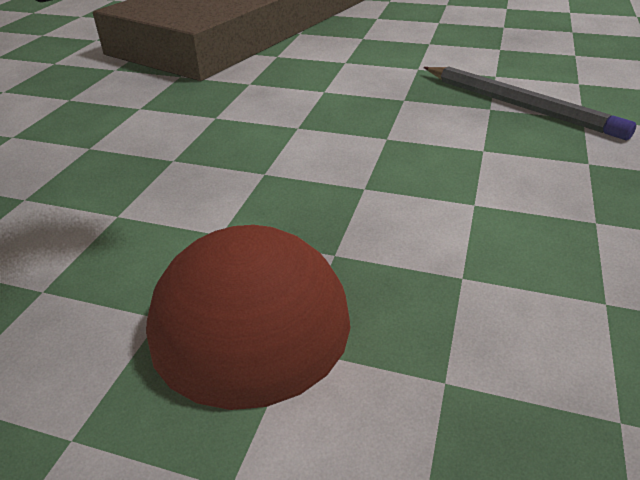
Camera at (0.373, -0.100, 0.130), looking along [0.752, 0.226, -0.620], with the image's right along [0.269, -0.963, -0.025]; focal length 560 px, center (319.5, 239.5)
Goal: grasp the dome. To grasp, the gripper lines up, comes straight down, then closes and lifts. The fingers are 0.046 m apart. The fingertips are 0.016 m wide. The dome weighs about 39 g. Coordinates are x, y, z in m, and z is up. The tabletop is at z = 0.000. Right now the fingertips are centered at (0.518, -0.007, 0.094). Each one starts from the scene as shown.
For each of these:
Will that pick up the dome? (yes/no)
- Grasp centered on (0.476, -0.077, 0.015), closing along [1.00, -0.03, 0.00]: no
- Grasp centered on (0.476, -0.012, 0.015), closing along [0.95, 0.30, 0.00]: no
